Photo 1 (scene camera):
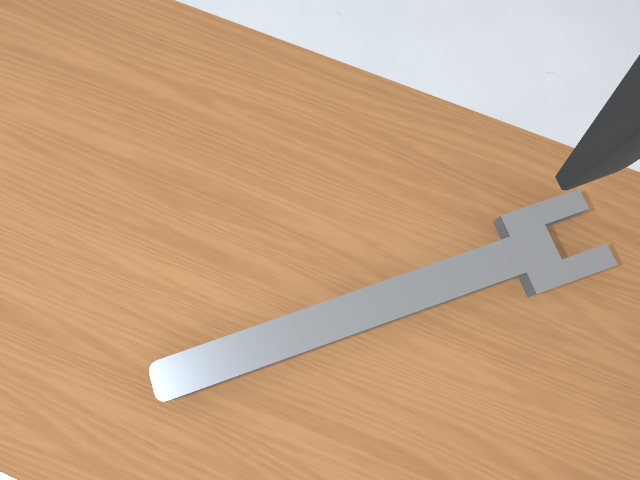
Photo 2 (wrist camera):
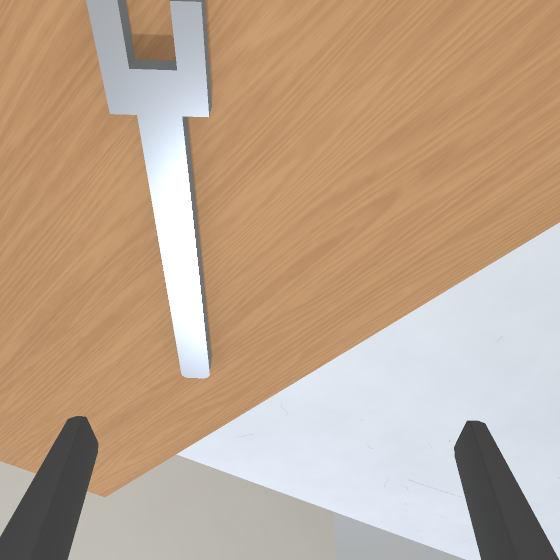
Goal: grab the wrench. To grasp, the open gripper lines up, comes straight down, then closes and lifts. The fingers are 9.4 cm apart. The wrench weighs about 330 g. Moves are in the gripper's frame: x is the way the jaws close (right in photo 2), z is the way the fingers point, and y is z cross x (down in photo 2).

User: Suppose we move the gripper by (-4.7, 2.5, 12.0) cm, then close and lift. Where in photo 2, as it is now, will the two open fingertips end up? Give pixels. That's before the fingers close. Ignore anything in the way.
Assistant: (77, 227) and (278, 229)

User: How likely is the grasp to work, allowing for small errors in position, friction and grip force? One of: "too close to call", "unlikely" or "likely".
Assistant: likely
